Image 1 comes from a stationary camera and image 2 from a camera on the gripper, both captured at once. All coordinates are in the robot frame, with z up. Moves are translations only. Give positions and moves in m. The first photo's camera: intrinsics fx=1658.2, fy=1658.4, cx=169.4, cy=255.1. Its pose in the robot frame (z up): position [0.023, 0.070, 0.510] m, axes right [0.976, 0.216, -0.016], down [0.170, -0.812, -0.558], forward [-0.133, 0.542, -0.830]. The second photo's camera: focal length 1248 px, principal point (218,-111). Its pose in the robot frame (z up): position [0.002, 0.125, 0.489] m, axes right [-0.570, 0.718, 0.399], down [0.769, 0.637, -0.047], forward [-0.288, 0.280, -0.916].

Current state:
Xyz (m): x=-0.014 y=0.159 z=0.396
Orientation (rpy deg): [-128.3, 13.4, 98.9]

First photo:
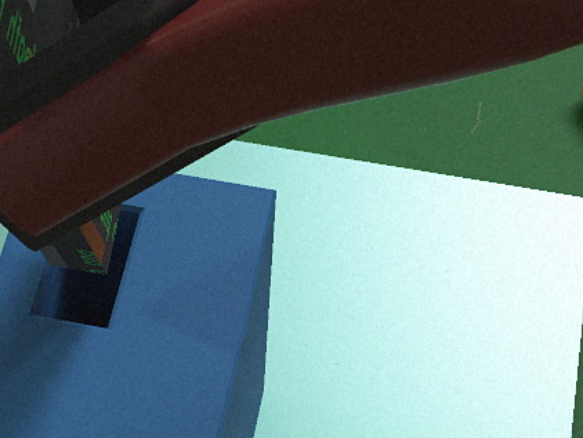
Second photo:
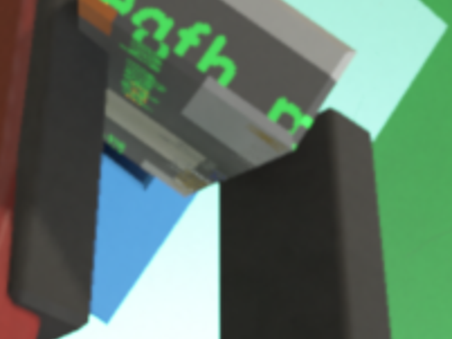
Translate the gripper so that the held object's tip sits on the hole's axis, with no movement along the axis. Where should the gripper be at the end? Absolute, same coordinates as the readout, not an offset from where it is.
x=-0.014 y=0.156 z=0.396
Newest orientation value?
[-128.3, 13.4, 98.9]
